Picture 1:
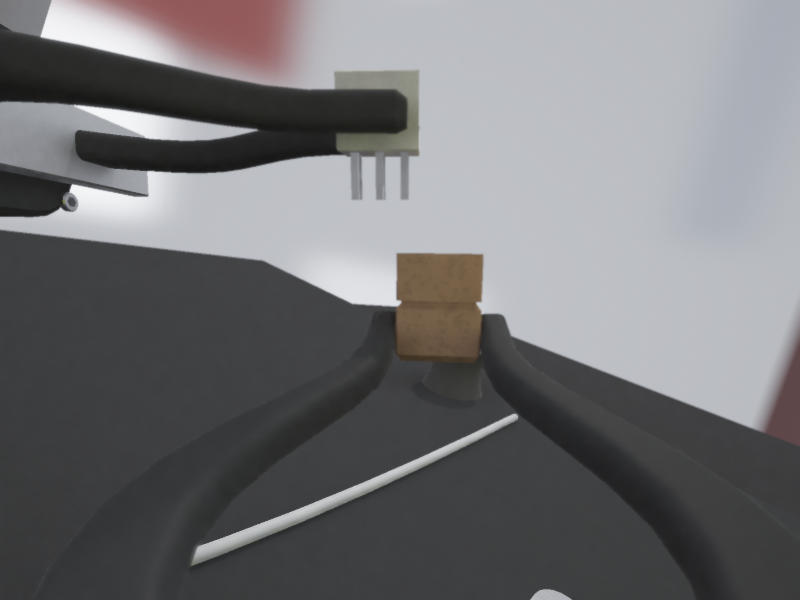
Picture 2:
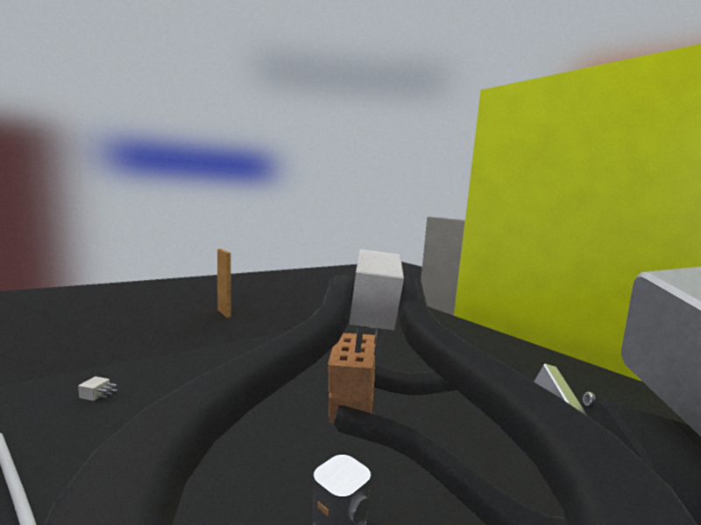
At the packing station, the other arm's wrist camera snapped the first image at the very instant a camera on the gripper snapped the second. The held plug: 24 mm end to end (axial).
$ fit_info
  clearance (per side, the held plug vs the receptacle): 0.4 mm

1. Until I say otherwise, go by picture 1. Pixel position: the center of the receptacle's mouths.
(439, 253)
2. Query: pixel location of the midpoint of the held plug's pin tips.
(381, 199)
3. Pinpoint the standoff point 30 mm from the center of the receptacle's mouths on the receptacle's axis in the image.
(443, 115)
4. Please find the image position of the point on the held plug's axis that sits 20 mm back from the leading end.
(379, 98)
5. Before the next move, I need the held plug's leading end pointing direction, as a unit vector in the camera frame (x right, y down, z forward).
[0.00, 0.97, 0.23]
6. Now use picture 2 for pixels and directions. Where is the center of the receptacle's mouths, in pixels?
(353, 349)
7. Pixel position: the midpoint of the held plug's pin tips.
(367, 341)
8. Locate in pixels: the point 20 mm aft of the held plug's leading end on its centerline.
(377, 276)
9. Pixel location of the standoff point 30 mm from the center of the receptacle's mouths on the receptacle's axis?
(354, 261)
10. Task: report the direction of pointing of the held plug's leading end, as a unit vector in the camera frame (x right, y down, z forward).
[-0.12, 0.92, 0.38]
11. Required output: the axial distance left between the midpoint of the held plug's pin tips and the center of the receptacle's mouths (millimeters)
11 mm
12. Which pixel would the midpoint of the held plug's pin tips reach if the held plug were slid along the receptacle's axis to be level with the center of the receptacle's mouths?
(366, 375)
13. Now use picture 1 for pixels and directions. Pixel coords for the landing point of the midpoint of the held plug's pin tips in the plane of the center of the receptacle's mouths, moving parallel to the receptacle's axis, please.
(380, 252)
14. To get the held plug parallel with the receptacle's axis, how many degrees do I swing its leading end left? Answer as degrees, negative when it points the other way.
1
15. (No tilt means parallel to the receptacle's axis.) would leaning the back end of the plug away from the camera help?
yes
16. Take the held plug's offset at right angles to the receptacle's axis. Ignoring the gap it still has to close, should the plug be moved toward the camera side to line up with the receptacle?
No
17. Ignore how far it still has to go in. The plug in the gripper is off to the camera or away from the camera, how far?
To the camera, 4 mm.
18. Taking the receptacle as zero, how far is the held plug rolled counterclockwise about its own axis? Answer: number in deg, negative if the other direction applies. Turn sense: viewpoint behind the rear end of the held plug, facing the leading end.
2
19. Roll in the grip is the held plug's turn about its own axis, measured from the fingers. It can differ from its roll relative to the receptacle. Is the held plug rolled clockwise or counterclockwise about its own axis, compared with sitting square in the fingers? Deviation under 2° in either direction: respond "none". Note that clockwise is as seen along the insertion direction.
none
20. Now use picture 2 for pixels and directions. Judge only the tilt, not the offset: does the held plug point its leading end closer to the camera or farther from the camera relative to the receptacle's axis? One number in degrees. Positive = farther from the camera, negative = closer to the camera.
1
